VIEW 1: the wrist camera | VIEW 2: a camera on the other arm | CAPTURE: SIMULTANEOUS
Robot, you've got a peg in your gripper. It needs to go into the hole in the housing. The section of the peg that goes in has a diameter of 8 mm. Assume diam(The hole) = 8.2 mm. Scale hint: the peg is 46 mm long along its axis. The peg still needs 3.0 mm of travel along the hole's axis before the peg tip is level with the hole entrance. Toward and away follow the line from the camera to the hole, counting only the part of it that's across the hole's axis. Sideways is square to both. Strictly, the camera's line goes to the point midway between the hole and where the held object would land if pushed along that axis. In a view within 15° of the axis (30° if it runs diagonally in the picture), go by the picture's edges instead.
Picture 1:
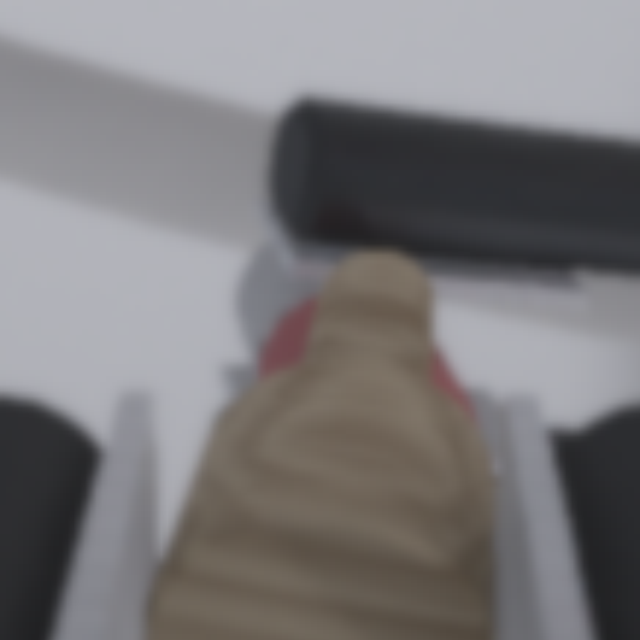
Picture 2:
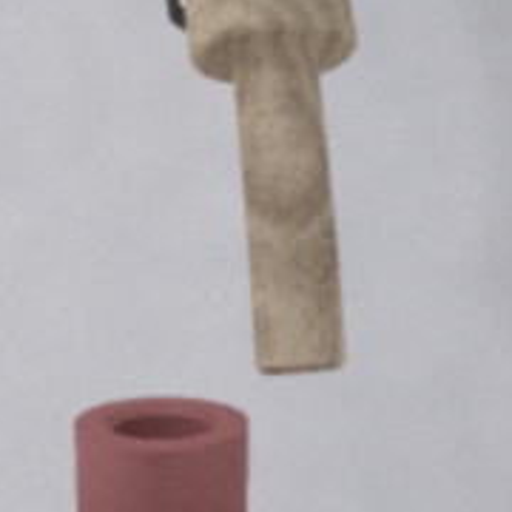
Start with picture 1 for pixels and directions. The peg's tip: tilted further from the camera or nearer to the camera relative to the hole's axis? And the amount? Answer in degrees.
6° further

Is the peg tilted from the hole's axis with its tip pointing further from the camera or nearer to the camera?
Further

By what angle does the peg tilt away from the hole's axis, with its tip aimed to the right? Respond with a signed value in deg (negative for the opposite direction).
13

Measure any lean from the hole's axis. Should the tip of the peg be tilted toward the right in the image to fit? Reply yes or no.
no

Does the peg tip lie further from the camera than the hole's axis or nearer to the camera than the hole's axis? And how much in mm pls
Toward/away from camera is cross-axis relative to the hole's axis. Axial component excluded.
11.9 mm nearer

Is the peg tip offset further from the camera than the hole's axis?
No

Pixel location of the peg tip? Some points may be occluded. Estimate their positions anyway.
[378, 301]

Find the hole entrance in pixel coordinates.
[380, 443]

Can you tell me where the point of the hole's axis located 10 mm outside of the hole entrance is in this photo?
[409, 506]

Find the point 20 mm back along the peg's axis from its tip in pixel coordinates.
[357, 422]

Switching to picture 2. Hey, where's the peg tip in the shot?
[301, 372]

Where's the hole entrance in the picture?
[161, 420]

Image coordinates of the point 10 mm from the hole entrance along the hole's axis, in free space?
[160, 302]

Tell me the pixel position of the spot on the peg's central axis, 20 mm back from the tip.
[283, 147]

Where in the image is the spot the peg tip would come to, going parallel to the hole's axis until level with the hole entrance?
[300, 404]

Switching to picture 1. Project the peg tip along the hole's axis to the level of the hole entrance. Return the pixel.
[370, 286]
